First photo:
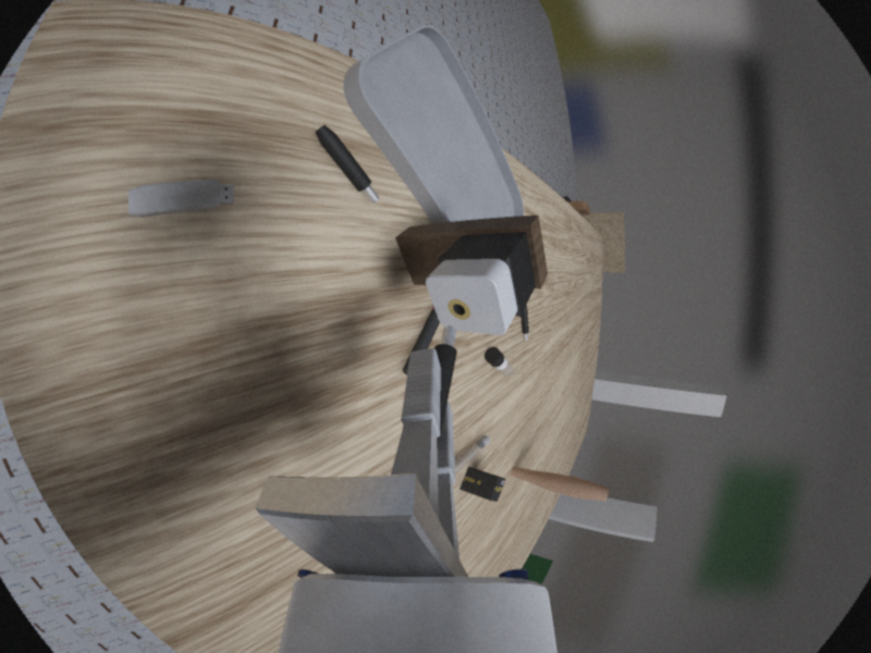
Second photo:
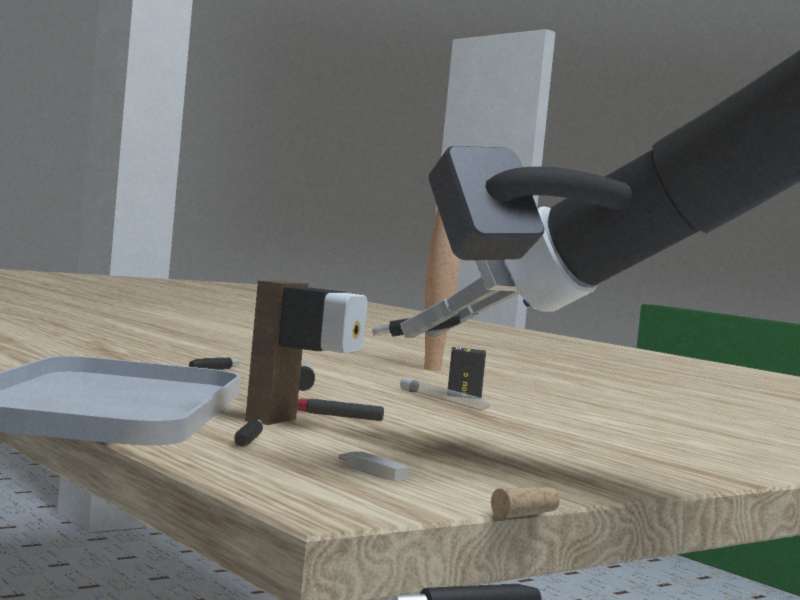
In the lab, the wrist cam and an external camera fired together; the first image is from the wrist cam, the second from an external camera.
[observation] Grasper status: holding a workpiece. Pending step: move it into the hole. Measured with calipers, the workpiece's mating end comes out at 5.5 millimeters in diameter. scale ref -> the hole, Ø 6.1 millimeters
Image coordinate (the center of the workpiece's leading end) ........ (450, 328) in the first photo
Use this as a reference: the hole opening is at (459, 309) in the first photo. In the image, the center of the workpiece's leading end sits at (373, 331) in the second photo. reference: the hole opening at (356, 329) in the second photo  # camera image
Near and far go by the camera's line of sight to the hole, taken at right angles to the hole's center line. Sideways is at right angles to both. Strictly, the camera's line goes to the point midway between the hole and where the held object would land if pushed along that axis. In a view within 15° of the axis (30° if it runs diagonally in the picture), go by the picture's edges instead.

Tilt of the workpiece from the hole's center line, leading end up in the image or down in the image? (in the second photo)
Down
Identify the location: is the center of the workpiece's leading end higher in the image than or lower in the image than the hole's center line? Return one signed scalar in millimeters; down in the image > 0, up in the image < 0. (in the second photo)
0
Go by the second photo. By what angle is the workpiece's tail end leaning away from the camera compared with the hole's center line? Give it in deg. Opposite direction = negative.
11
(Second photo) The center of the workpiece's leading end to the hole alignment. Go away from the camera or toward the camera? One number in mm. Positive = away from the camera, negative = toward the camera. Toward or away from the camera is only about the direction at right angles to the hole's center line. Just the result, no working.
-3
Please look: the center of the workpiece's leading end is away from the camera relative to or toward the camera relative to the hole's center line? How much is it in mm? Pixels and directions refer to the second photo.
3 mm away
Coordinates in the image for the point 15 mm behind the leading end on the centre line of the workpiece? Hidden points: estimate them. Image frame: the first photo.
(443, 359)
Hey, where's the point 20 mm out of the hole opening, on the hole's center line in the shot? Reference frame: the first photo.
(435, 340)
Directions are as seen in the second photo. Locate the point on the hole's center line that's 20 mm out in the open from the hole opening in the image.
(387, 334)
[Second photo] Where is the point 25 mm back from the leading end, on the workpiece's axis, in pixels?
(415, 325)
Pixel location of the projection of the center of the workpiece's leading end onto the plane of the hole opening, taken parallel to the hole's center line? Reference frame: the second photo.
(358, 329)
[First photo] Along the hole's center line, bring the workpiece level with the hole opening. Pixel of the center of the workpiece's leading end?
(460, 314)
